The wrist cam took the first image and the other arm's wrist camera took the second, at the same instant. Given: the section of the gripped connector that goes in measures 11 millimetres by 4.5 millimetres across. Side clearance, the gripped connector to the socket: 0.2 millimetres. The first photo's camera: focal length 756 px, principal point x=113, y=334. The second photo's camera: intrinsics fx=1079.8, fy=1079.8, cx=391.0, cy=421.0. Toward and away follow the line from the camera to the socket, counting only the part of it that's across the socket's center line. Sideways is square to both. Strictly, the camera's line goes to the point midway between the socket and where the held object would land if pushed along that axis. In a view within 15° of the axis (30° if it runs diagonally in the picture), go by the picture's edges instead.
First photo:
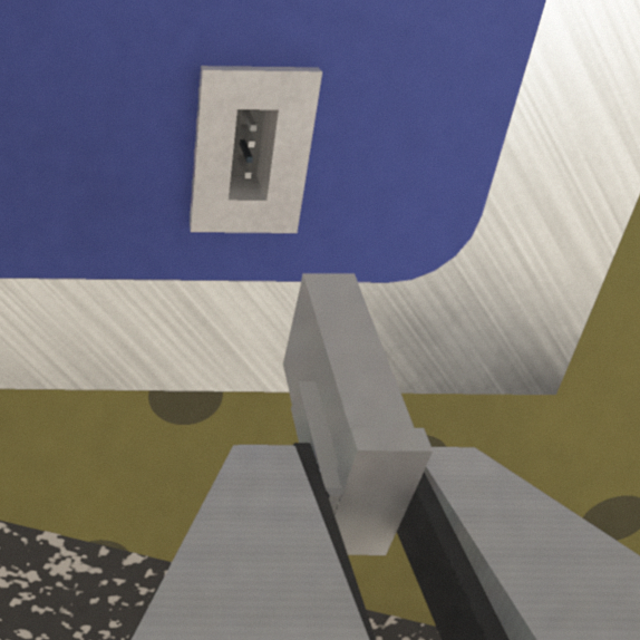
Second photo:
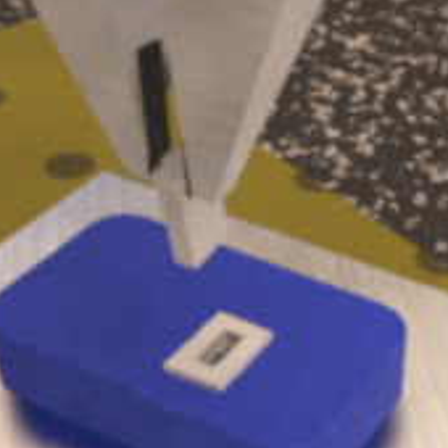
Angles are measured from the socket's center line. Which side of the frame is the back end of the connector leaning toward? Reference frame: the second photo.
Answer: Left

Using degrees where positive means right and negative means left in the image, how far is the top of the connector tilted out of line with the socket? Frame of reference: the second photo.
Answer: -5.2°

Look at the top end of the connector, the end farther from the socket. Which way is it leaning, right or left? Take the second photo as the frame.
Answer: Left

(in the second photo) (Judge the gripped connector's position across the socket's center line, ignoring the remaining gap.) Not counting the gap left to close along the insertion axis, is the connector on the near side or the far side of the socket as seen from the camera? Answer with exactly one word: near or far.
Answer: near

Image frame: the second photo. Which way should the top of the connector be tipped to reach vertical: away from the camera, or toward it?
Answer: away

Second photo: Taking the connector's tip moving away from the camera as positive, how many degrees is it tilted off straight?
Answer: 6.9°

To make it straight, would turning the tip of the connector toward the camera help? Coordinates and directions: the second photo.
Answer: Yes

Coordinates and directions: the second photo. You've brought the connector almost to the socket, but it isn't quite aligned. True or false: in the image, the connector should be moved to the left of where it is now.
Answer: False
